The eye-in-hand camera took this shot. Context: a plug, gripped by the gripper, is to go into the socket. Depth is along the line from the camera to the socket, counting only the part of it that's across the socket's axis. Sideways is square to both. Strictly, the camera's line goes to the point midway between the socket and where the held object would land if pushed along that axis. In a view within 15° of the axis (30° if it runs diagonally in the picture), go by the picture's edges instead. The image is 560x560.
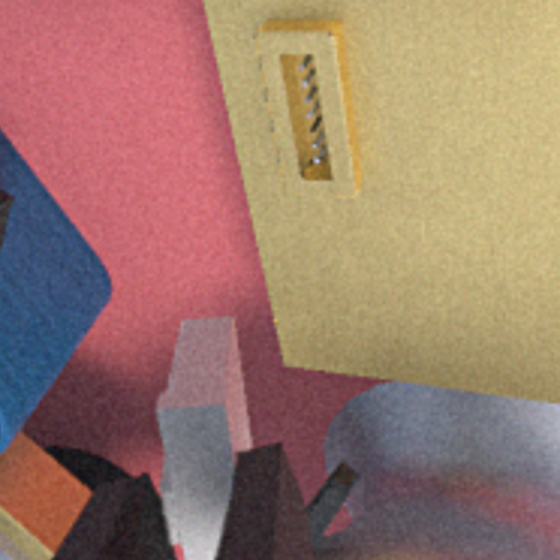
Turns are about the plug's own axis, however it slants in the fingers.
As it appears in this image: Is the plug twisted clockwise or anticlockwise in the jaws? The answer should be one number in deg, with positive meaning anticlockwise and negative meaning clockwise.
-12
